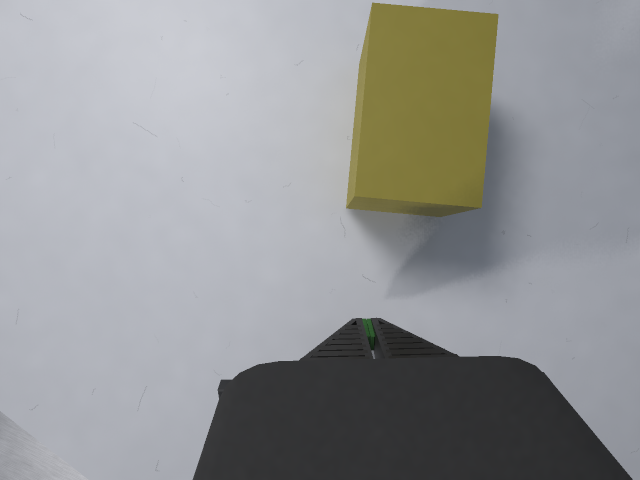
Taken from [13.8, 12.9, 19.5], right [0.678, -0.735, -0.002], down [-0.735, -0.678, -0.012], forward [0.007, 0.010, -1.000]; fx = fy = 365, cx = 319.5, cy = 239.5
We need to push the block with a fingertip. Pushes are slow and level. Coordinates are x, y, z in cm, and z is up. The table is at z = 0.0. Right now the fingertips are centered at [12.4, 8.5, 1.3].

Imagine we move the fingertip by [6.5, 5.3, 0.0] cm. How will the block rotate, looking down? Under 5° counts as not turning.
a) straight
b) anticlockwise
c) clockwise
c

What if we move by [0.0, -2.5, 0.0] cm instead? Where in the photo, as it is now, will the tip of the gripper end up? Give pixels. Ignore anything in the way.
[403, 360]

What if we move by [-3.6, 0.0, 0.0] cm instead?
[317, 378]

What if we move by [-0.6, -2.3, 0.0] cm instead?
[392, 365]
